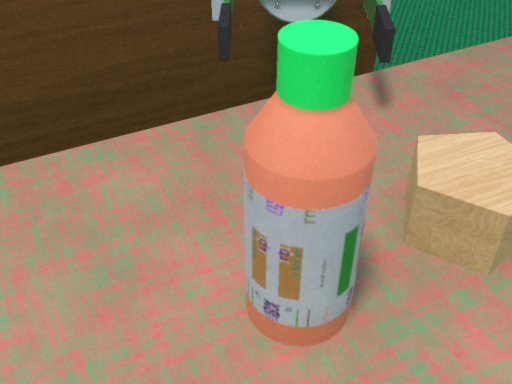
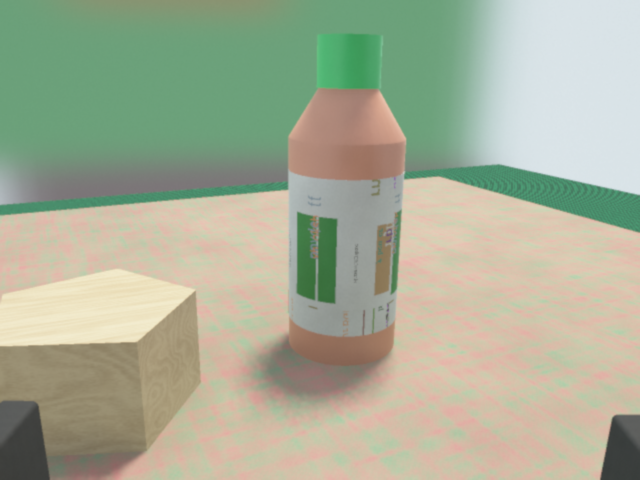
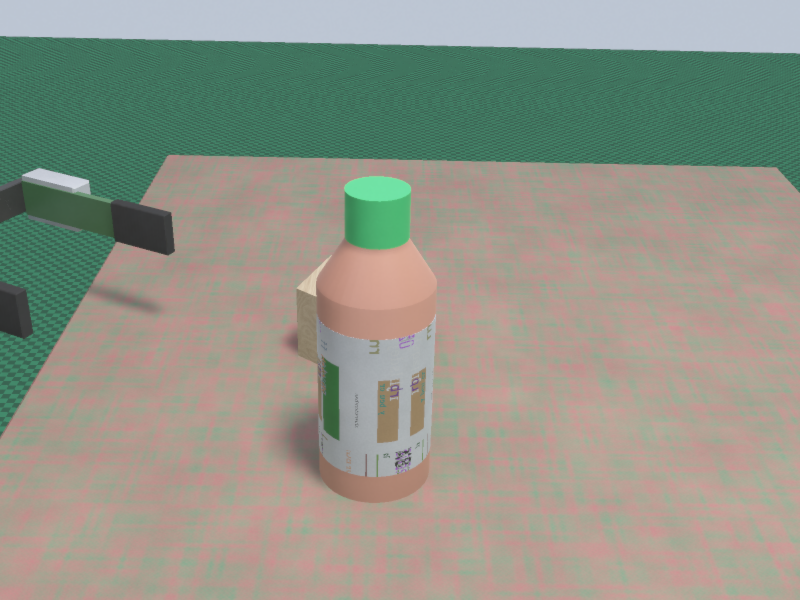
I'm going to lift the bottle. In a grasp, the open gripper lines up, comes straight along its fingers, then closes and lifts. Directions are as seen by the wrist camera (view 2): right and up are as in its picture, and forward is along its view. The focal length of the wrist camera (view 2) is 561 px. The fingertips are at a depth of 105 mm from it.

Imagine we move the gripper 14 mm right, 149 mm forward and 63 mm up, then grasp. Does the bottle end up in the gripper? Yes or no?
Yes
